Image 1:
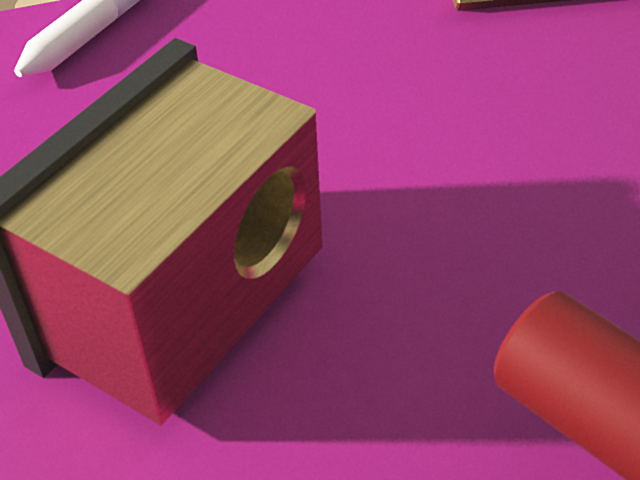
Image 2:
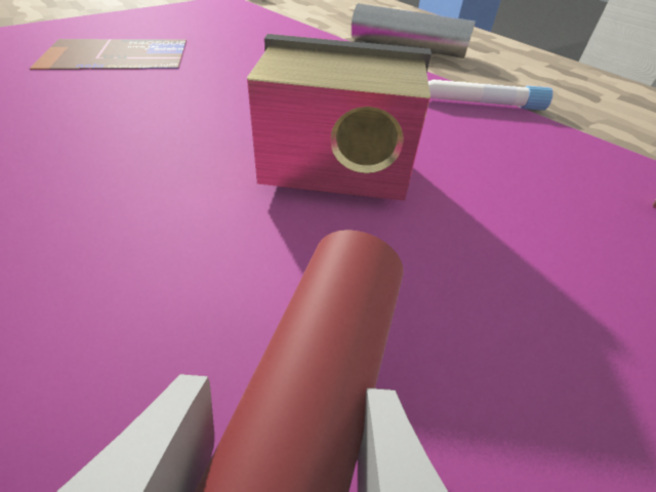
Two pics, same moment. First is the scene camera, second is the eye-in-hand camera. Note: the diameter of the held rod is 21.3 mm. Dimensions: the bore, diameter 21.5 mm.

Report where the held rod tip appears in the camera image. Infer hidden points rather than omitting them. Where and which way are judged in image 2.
[359, 261]

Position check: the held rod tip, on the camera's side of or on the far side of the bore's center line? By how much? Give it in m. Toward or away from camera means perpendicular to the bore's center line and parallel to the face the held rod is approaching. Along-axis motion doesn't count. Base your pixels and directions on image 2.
0.0006 m to the camera's side

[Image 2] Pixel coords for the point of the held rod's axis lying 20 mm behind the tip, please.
[334, 329]

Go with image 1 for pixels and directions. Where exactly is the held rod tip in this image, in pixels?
[526, 335]

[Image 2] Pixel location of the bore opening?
[366, 141]

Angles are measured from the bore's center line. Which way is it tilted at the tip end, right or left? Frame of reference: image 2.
right

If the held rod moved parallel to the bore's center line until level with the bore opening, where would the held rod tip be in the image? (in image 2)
[369, 140]

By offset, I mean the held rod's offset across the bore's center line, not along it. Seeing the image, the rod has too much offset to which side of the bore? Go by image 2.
The right

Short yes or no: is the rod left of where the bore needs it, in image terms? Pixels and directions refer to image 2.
No

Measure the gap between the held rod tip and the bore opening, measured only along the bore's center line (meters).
0.0576

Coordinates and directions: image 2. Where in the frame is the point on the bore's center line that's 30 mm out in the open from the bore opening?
[361, 193]

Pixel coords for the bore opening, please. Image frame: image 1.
[271, 223]

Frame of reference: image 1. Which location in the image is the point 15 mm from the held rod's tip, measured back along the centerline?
[594, 382]

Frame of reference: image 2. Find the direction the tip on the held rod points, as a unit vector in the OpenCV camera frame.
[0.31, -0.66, 0.68]

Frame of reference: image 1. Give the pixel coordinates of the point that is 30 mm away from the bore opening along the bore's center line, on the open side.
[395, 281]

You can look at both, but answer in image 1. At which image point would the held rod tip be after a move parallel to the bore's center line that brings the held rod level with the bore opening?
[273, 218]

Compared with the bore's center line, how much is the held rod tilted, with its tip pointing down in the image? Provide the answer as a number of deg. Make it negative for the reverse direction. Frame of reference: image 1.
-9.3

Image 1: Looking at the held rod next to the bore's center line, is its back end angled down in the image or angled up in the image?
Down
